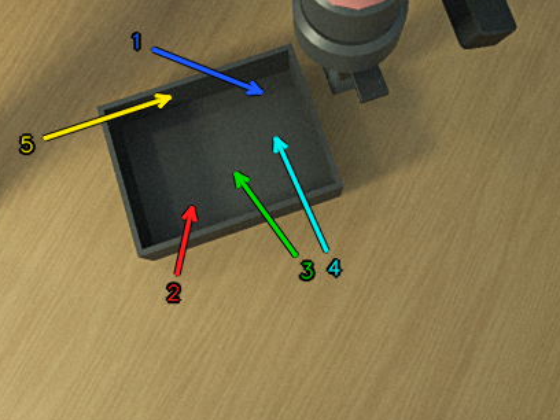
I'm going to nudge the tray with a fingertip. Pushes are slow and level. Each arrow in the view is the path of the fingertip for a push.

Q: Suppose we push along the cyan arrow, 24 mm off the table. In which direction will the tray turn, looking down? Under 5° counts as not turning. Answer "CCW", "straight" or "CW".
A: CCW
